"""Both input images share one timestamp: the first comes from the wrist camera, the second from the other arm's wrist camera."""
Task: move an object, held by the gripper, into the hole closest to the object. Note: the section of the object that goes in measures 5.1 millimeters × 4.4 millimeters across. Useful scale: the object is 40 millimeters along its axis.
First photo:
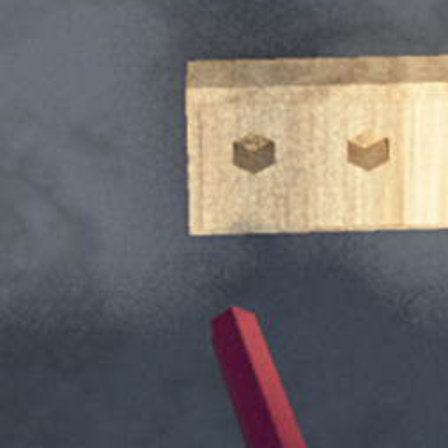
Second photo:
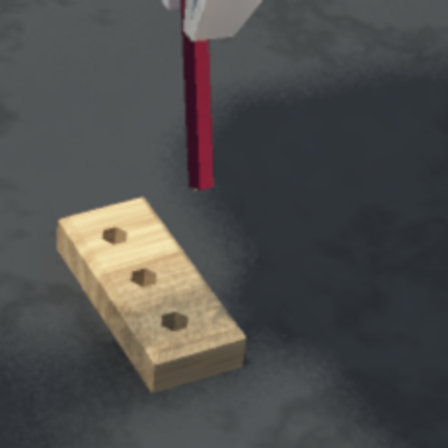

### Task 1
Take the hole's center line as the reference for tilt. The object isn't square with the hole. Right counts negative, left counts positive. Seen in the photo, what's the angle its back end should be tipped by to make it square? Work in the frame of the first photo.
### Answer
11°

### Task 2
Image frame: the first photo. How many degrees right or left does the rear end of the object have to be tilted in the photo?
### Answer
11° left.

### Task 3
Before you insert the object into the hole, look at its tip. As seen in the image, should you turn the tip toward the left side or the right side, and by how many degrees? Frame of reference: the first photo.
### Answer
The right side, 11 degrees

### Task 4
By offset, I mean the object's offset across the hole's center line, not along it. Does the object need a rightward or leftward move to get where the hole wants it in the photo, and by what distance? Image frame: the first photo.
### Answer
Rightward, 3 mm

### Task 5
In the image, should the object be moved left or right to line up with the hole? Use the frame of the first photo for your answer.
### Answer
Right

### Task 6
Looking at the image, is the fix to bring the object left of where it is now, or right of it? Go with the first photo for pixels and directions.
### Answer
The fix is to bring it right.

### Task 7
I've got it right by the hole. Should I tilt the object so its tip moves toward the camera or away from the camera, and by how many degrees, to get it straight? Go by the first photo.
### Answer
Tip toward the camera, 3°

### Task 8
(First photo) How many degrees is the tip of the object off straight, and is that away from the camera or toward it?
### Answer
3°, away from the camera

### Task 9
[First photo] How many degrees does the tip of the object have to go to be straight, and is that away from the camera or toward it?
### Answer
3°, toward the camera

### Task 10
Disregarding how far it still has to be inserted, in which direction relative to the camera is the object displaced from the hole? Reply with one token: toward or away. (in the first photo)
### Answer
away

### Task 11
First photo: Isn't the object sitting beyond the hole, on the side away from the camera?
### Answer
Yes

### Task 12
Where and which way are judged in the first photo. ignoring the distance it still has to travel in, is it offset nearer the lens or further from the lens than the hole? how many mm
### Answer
further from the lens, 1 mm
